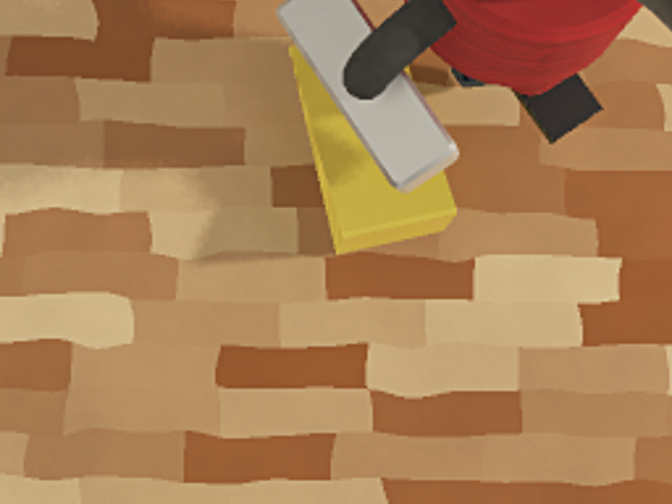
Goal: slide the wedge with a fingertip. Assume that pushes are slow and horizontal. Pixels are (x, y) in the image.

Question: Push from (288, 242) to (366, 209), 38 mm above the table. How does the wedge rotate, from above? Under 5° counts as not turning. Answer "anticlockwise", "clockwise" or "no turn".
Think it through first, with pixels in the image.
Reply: In the image, it goes mostly right.
The center of mass is at (375, 161). Projected to the push's height, it's at (379, 151).
The push's line passes below the center of mass.
Pushing right, below the center of mass, turns it counterclockwise.
Answer: anticlockwise
